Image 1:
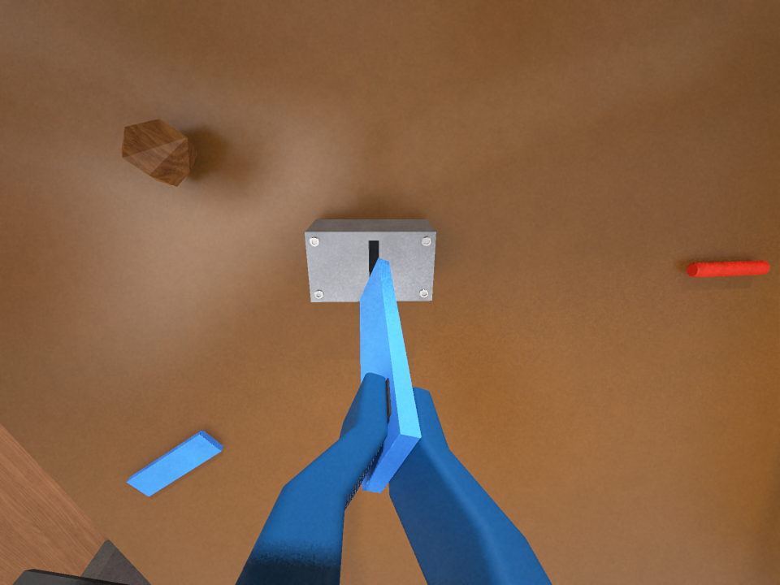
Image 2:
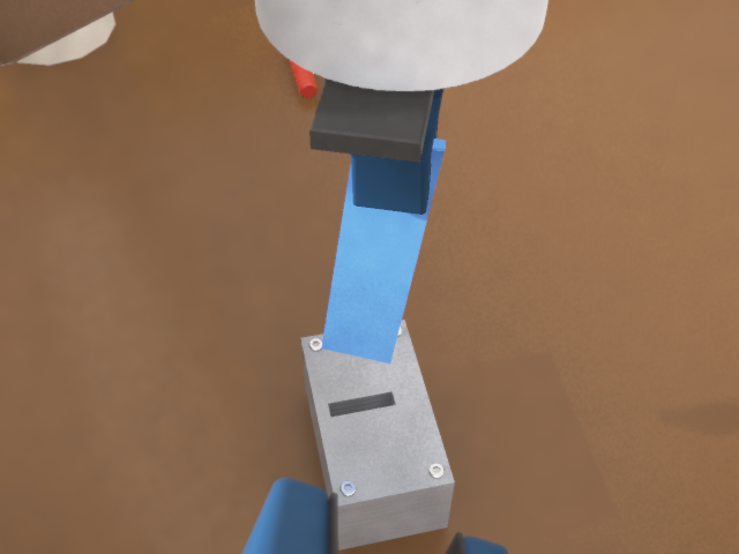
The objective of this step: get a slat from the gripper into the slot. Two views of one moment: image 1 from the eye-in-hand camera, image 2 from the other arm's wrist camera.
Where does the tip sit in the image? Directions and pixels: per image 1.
(373, 280)
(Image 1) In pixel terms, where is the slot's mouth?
(374, 261)
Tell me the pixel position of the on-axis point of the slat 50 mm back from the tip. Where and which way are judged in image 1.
(379, 347)
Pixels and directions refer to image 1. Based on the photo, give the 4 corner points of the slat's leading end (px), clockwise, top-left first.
(378, 257), (388, 261), (369, 302), (359, 299)
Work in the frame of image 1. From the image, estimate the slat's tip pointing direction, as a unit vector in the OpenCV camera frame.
[-0.08, -0.52, 0.85]
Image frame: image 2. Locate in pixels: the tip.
(357, 350)
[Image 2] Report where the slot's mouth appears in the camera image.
(361, 404)
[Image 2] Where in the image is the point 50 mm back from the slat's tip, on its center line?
(377, 251)
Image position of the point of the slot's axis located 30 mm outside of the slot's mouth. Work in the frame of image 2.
(361, 360)
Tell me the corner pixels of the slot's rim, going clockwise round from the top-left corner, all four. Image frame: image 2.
(327, 403), (392, 391), (395, 404), (330, 417)
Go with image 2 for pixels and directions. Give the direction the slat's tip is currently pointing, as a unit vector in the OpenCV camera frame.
[-0.14, 0.69, 0.71]
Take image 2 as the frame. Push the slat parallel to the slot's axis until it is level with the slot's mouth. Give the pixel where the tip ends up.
(357, 405)
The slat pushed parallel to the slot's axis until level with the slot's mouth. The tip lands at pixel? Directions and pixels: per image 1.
(374, 259)
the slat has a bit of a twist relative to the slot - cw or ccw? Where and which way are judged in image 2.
cw
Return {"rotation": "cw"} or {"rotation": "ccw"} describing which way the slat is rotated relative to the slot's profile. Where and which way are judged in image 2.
{"rotation": "cw"}
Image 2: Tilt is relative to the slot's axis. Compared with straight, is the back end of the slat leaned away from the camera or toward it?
Away from the camera
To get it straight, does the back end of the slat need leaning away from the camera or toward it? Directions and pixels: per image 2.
Toward the camera
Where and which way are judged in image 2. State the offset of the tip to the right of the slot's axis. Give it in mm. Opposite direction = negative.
-1.6
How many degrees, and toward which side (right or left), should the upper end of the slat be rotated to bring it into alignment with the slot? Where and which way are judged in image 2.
8° to the left
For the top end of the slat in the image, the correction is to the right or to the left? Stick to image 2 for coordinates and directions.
left
